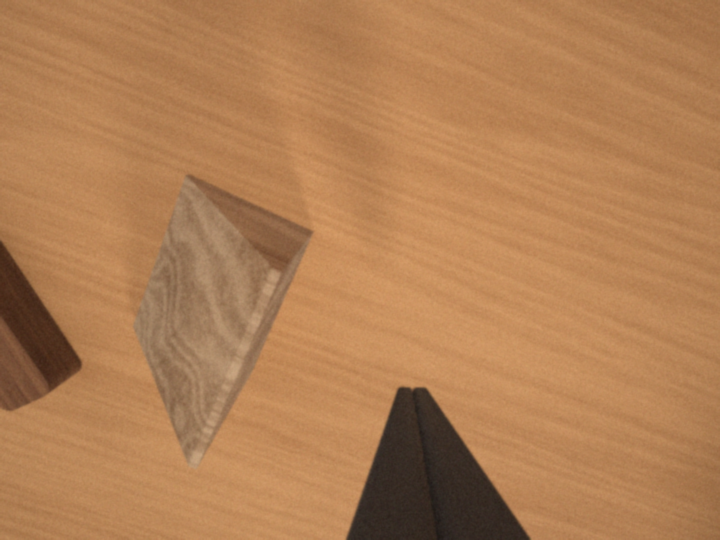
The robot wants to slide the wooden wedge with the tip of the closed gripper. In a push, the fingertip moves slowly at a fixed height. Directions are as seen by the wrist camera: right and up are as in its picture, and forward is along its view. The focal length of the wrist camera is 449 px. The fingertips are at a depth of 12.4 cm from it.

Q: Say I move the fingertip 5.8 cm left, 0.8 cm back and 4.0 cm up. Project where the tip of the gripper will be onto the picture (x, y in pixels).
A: (191, 254)

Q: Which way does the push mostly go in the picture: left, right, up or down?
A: left

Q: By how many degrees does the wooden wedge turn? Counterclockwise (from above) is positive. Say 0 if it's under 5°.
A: 45

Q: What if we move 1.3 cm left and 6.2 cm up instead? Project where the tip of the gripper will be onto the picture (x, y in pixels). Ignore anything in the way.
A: (365, 175)

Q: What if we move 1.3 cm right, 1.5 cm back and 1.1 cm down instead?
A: (470, 462)
